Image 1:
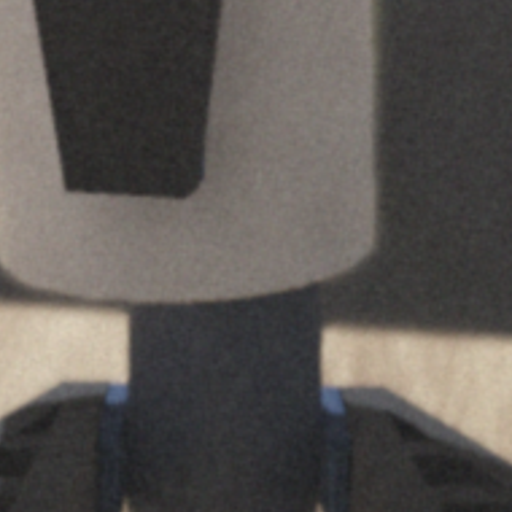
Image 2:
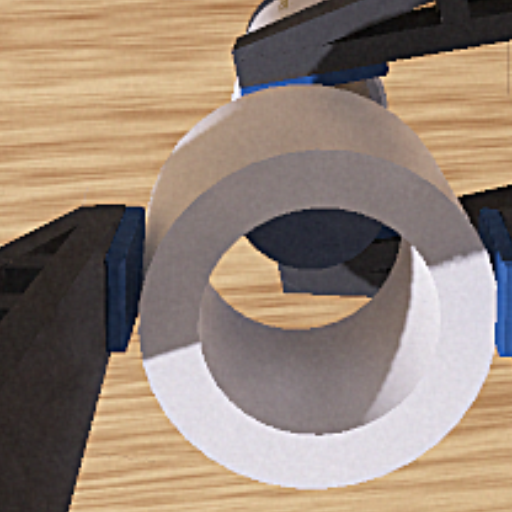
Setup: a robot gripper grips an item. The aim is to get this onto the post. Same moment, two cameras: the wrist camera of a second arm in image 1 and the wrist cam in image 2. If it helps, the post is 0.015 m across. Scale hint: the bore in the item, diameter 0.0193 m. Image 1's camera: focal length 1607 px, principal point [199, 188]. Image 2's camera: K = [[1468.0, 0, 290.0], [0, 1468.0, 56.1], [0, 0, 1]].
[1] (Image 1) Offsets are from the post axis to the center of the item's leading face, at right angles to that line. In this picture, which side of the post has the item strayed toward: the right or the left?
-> It has strayed toward the left.

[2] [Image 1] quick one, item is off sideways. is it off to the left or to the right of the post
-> to the left

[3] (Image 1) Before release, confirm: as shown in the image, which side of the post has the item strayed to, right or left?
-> Left

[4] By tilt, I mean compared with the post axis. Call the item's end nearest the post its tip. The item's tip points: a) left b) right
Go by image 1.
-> b

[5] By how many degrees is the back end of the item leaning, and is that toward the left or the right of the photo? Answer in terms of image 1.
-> 3°, toward the left.

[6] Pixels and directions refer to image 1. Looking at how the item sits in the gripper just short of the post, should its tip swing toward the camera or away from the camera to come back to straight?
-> Its tip should swing 4° toward the camera.

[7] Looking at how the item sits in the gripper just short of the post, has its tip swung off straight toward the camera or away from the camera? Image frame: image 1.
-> Its tip has swung 4° away from the camera.

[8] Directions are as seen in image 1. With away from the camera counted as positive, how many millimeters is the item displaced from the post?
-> 1.7 mm

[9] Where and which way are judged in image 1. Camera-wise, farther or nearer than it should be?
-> Farther
